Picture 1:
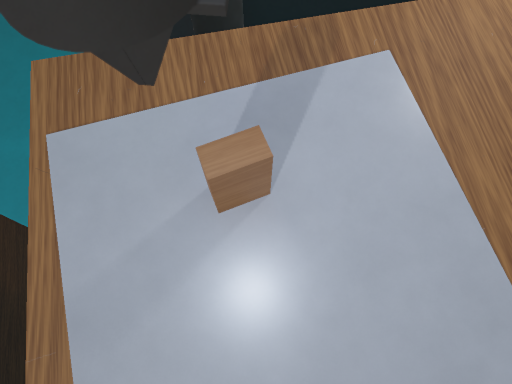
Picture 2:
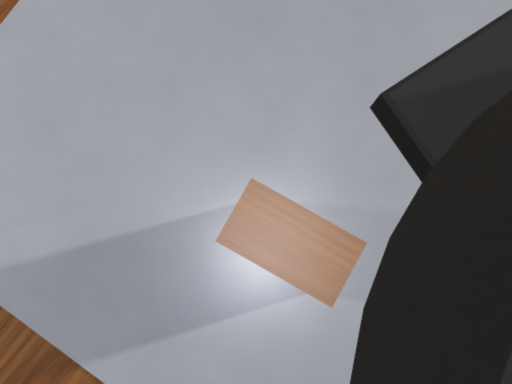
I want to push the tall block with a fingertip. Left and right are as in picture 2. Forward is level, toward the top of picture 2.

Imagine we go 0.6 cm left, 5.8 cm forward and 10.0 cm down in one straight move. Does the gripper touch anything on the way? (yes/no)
no
